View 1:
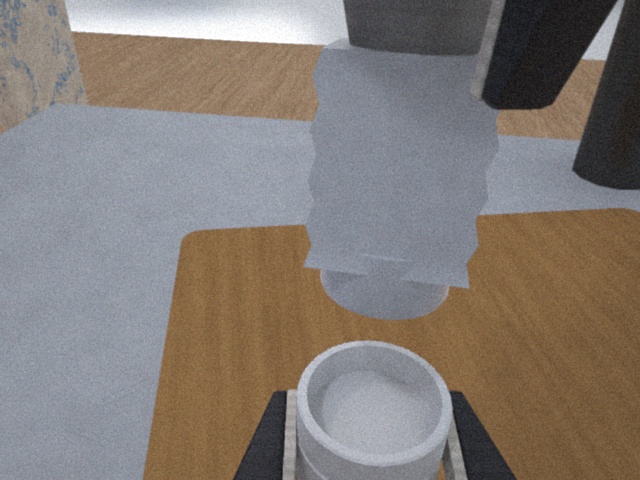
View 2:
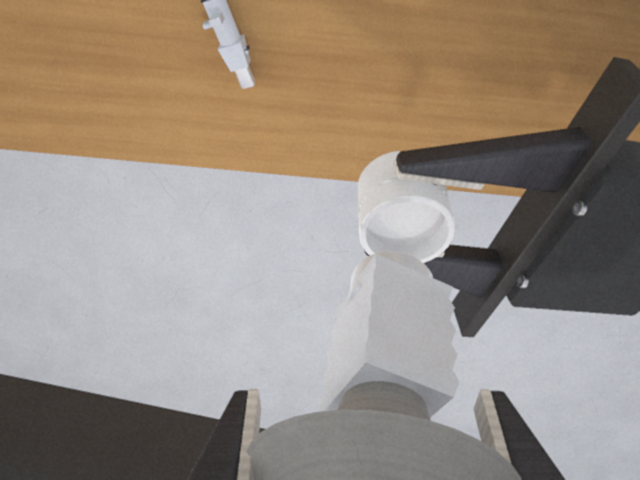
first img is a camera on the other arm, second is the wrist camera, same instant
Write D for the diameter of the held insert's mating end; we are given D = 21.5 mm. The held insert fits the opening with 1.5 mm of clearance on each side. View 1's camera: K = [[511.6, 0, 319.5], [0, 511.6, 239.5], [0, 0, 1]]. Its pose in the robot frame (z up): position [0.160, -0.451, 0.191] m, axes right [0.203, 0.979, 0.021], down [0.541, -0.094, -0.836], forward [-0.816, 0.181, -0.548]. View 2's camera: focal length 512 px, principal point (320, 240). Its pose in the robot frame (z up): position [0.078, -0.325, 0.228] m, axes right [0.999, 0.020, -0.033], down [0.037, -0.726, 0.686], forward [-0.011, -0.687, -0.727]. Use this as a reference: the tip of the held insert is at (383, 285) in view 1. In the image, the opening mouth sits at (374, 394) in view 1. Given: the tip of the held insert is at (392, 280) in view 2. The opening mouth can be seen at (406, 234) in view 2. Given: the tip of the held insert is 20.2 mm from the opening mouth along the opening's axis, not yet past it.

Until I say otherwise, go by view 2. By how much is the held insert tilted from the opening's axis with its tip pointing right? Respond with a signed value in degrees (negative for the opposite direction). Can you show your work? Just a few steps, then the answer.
Tip at (392, 280)
50 mm back along its center line: (380, 462)
If it were straight, that would be at (410, 472)
The difference has a component of 28.1 px left
At about 5.24 px/mm, that's 28.1 / 5.24 = 5.4 mm
Its back end leans asin(5.4 / 50) = 6° that way, so its tip points right
=> 6

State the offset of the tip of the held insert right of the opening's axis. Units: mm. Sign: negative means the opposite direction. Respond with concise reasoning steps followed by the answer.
Tip at (392, 280), opening at (406, 234)
Gap along the axis ≈ 20.2 mm
Pushed straight in, it lands at (387, 229)
Its miss has a component of 18.7 px left
Scale that way ≈ 3.44 px/mm
Offset = 18.7 / 3.44 = 5.4 mm
=> -5.4

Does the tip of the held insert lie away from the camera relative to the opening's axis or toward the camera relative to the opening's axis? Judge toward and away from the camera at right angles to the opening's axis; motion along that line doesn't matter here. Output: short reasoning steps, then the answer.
View 2: tip at (392, 280), opening at (406, 234)
View 1: tip at (383, 285), opening at (374, 394)
Let g be the gap along the axis, d the offset away from view 2's camera, and s the offset to the right in view 2
s ≈ -5.4 mm
In view 2 it looks 11.6 mm out along the axis: 0.68 g + 0.73 d + 0.02 s = 11.6
In view 1 it looks 17.8 mm out along the axis: 0.65 g - 0.42 d - 0.63 s = 17.8
Solving: g = 20.3 mm, d = -2.9 mm
=> toward

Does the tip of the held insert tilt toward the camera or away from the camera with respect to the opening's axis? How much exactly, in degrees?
5 degrees away
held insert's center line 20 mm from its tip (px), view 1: (397, 172)
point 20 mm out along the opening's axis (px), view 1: (383, 310)
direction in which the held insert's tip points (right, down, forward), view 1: [-0.06, 0.90, 0.43]
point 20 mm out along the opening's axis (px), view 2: (413, 284)
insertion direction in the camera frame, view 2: [0.03, -0.69, 0.73]
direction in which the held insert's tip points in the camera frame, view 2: [0.15, -0.63, 0.76]
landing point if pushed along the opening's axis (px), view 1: (373, 368)

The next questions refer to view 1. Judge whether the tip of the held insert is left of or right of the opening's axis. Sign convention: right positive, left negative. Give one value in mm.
-0.6

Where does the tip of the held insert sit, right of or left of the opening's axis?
left
